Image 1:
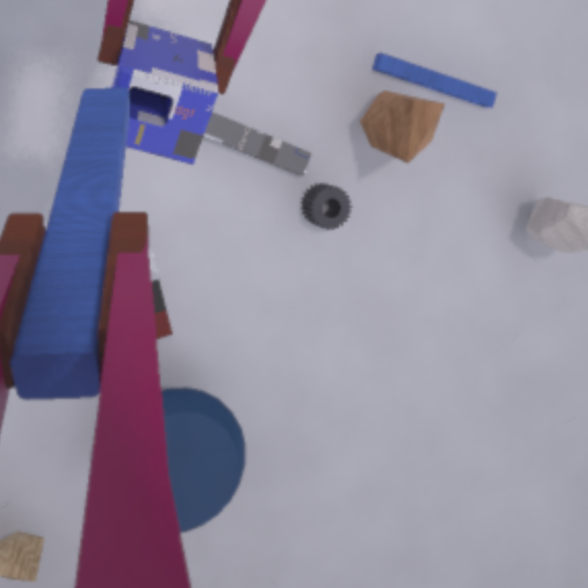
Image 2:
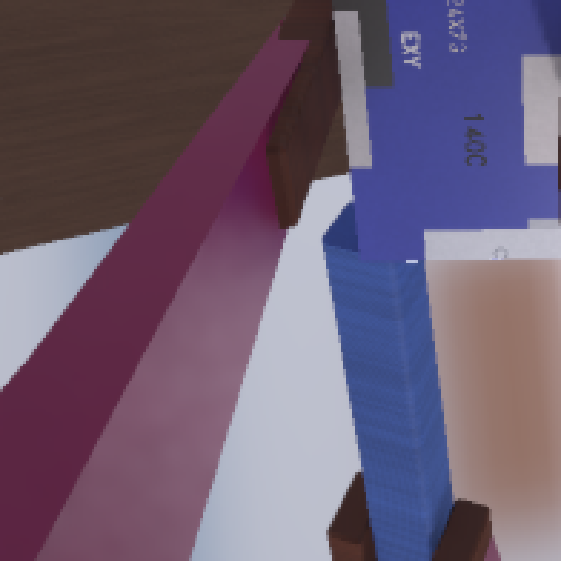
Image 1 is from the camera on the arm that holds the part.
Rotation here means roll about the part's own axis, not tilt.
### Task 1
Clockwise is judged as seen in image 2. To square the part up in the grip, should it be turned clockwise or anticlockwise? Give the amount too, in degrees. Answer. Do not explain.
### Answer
Anticlockwise, 2°

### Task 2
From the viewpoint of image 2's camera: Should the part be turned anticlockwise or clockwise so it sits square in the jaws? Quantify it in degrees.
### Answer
Anticlockwise, 2°
